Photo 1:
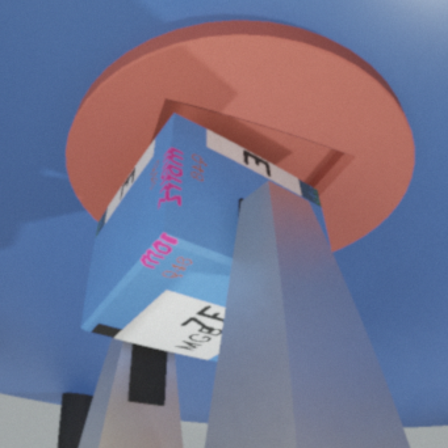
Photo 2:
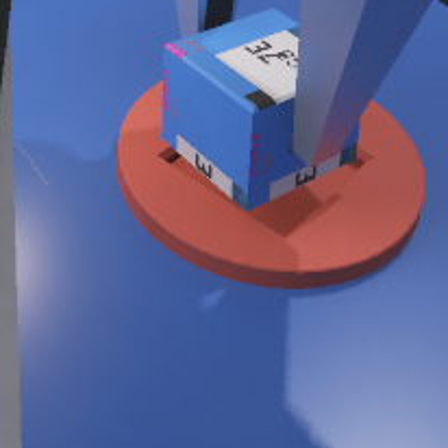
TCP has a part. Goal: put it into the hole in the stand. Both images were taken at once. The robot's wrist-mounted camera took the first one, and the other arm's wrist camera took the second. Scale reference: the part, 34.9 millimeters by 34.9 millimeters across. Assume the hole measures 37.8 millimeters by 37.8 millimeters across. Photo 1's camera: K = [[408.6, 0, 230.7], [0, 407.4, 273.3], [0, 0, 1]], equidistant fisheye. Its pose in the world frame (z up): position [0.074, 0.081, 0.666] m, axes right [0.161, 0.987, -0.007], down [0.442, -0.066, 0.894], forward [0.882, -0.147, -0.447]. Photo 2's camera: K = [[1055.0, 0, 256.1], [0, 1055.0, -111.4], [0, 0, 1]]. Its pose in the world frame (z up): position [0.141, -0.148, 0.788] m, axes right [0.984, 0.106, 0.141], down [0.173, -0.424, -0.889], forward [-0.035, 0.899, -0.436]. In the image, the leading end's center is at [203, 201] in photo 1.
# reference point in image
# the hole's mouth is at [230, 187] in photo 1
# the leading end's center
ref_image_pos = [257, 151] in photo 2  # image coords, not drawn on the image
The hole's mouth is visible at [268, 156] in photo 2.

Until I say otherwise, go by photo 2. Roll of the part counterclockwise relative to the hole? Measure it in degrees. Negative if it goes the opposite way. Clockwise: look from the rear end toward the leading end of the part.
-15.2

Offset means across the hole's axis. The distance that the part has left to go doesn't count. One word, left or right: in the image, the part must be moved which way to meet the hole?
right

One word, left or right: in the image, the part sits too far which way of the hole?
left

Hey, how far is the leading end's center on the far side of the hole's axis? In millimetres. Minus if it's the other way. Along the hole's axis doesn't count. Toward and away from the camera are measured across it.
-5.6

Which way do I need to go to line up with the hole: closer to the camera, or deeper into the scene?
Deeper into the scene.

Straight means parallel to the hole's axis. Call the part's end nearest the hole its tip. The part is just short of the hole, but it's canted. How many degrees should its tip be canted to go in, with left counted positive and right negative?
+5.3°

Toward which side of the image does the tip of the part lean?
Right

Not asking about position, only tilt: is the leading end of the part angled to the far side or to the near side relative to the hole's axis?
Near side

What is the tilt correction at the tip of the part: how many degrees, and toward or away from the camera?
3.6° away from the camera
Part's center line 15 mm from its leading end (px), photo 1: [203, 258]
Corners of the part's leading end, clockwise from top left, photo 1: [176, 115], [311, 187], [222, 260], [103, 217]
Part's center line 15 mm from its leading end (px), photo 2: [261, 100]
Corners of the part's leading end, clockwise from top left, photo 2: [165, 140], [266, 99], [351, 161], [246, 211]
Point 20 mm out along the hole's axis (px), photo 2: [280, 94]
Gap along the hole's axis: 5.6 mm
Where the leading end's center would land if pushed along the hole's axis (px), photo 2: [254, 168]
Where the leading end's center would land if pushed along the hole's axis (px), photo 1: [204, 181]

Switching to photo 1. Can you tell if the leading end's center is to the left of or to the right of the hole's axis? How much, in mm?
6.0 mm left

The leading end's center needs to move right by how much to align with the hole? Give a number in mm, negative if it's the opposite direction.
6.0

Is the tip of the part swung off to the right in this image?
No.

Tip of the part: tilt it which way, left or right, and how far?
2.5° to the right
